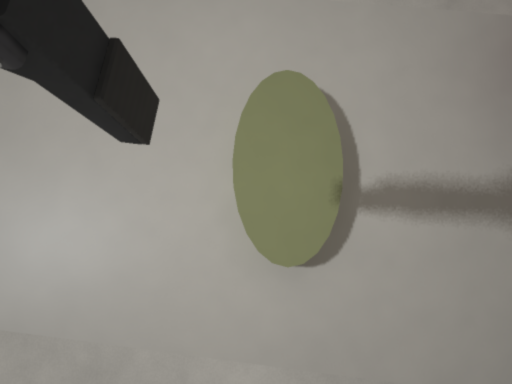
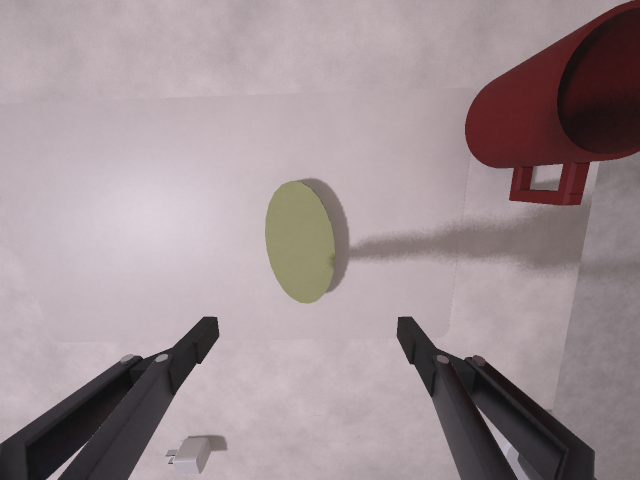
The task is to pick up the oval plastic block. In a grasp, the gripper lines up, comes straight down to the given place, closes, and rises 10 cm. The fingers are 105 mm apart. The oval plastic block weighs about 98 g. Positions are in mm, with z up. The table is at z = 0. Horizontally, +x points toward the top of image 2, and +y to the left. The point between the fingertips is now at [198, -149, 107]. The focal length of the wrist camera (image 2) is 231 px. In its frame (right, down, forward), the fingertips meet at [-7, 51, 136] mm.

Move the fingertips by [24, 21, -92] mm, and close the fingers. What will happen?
It's held firmly, and lifts cleanly.

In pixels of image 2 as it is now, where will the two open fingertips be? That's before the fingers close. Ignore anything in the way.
[236, 246] and [346, 245]

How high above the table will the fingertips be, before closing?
15 mm
